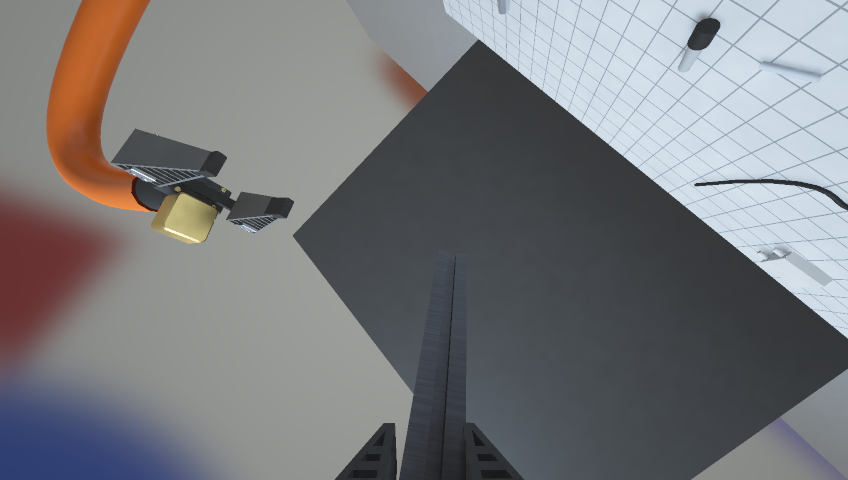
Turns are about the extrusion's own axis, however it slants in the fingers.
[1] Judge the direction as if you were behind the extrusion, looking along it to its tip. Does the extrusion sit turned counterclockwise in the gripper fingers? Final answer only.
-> no
